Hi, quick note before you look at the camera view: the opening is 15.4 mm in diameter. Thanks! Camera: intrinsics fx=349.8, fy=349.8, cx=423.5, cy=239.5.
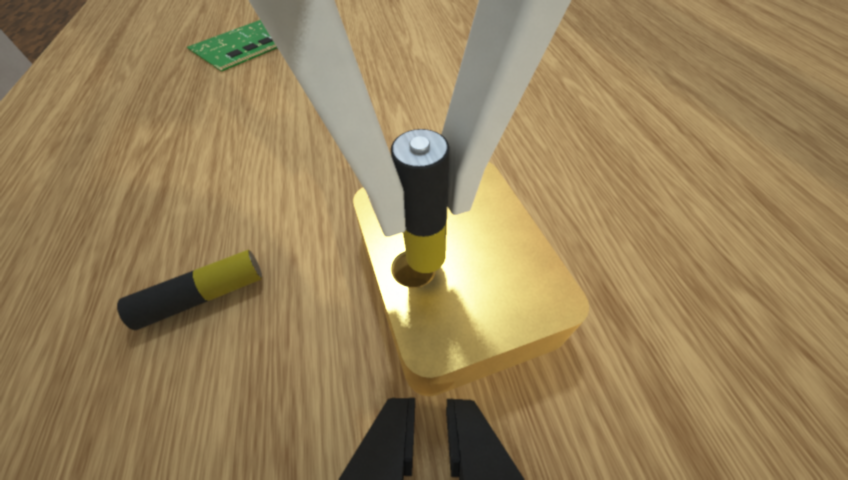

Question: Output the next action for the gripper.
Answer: Shift the held battery 4.8 mm to the left. Then guide it straight in.
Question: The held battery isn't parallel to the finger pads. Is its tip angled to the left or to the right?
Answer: right
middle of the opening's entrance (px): [413, 267]
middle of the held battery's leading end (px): [426, 256]
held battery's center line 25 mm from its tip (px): [423, 212]
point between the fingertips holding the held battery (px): [420, 205]
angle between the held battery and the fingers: 3°
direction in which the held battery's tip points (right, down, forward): [0.04, 0.56, 0.82]
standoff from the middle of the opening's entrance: 7.5 mm
